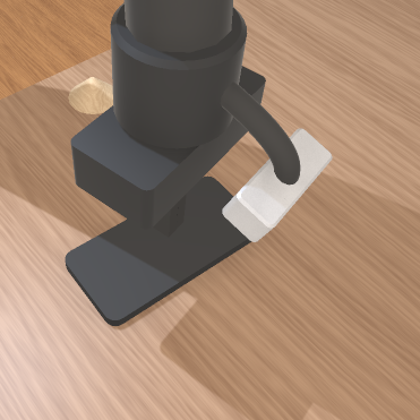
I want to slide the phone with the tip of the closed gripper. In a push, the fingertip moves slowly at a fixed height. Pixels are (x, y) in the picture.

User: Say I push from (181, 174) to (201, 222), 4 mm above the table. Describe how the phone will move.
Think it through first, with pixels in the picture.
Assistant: In the picture, it goes mostly down.
The center of mass is at (165, 244).
The push's line passes right of the center of mass.
Pushing down, right of the center of mass, turns it clockwise.
Answer: It slides, and turns clockwise by about 25° (seen from above).
